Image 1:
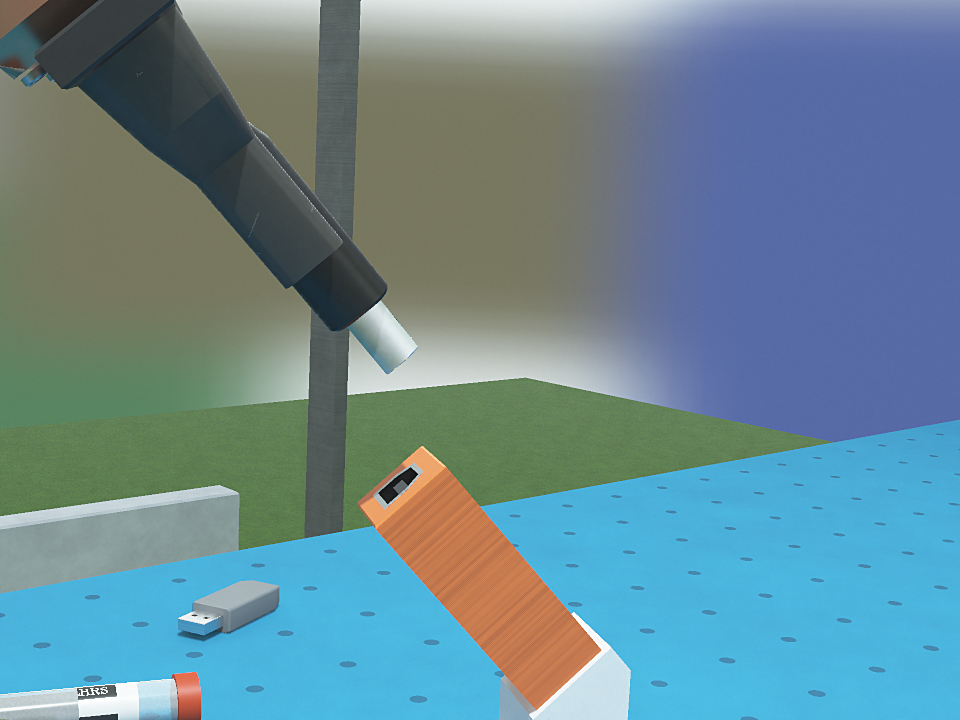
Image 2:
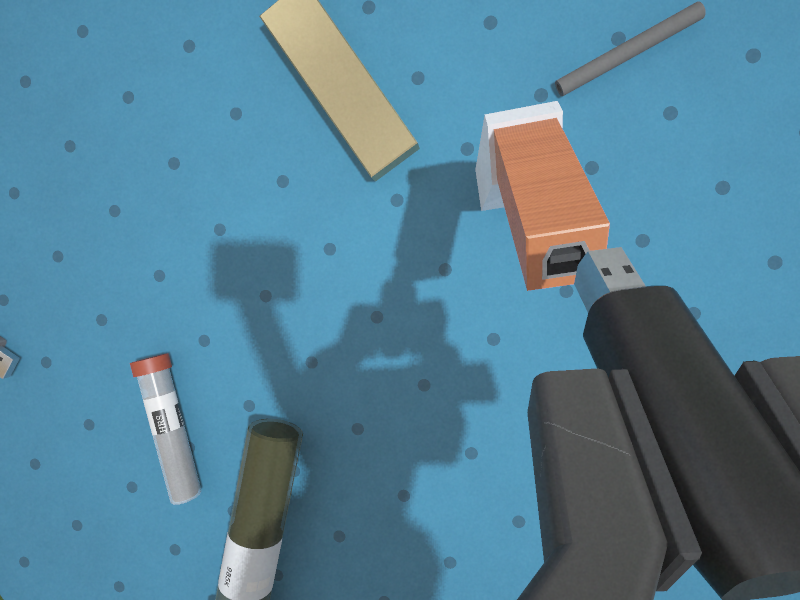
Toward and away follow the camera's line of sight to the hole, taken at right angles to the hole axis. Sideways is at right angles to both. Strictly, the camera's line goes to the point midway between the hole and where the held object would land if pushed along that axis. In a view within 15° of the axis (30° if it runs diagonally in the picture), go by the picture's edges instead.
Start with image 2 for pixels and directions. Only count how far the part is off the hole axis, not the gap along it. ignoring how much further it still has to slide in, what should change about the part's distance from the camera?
make it farther
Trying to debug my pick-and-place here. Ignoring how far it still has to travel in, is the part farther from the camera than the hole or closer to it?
Closer
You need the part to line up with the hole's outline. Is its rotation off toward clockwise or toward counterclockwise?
It's off toward clockwise.
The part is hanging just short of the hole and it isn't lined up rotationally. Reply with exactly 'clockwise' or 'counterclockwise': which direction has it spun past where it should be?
clockwise
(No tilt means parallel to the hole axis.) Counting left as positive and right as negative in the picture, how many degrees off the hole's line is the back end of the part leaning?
-4°
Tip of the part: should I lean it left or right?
Right.
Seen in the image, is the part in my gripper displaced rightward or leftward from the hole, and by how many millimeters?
Rightward, 5.3 mm
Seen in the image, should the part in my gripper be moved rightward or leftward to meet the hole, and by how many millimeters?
Leftward, 5.3 mm
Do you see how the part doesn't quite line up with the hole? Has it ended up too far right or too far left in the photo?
It's ended up too far right.
